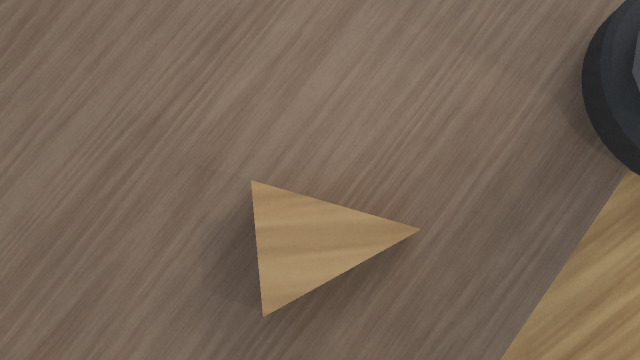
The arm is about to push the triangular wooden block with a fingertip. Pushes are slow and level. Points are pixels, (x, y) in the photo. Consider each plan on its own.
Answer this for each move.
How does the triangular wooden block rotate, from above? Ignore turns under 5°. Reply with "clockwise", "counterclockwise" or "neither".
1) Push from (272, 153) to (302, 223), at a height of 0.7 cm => counterclockwise
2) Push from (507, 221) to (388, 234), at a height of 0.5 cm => neither
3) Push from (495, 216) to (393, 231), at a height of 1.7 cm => neither
